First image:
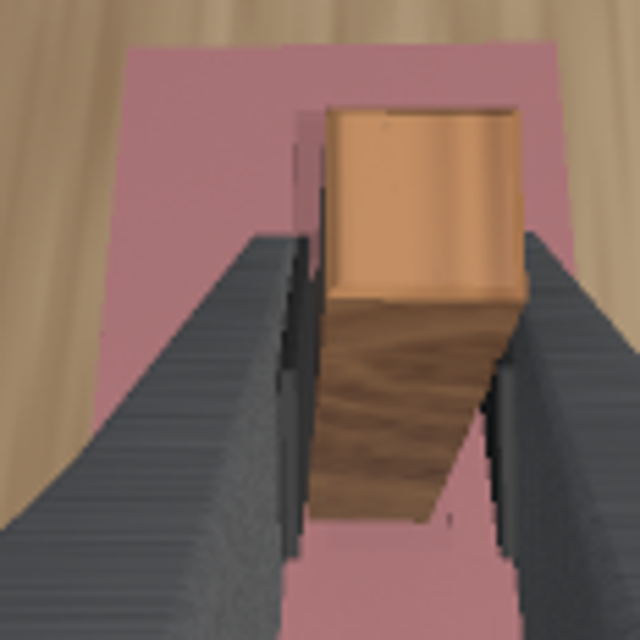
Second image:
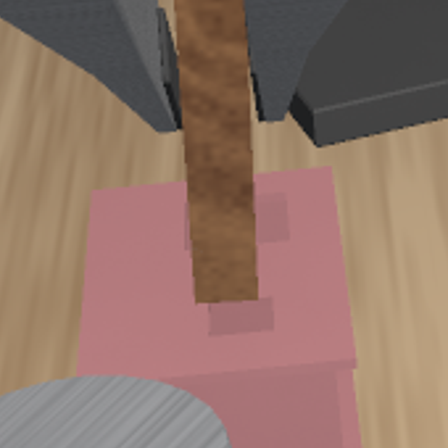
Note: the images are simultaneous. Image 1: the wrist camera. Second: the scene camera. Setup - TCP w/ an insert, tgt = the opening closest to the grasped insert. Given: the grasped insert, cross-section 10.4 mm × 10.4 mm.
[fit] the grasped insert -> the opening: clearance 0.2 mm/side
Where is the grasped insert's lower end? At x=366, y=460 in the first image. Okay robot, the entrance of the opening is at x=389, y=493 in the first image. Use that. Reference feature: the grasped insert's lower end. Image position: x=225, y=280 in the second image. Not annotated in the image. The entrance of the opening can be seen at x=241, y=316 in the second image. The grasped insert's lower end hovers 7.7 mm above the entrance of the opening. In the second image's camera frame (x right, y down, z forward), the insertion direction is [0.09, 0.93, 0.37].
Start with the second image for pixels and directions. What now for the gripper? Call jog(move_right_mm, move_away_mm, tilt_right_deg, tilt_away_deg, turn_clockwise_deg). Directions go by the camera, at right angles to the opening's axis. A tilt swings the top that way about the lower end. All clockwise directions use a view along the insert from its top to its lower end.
jog(1.9, 0.8, -2, 19, 0)
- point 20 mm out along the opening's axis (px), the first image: x=386, y=375
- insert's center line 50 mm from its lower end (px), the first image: x=396, y=329
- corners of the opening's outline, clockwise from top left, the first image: x=328, y=438, x=448, y=437, x=452, y=550, x=327, y=551
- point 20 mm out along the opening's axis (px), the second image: x=229, y=210
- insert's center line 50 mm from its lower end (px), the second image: x=213, y=60
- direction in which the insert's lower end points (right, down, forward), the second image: [0.02, 0.76, 0.65]
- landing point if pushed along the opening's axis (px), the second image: x=230, y=320
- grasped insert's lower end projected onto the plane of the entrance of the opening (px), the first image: x=368, y=503
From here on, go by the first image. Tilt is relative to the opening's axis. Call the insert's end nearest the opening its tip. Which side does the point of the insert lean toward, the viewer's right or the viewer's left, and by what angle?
The viewer's left, 3°
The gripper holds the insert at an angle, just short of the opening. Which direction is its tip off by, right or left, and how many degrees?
Left, 3 degrees
